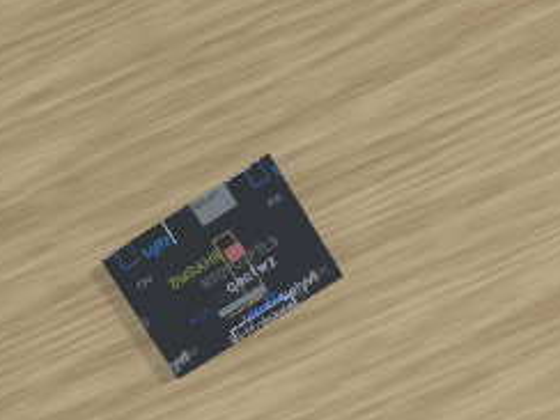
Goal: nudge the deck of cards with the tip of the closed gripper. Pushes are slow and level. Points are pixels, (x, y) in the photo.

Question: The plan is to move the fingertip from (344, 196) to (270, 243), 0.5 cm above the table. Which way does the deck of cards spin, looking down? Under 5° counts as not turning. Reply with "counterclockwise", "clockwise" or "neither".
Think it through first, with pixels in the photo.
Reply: In the photo, it goes mostly left.
The center of mass is at (225, 269).
The push's line passes through the center of mass.
Pushing left, through the center of mass, slides it with almost no turn.
Answer: neither
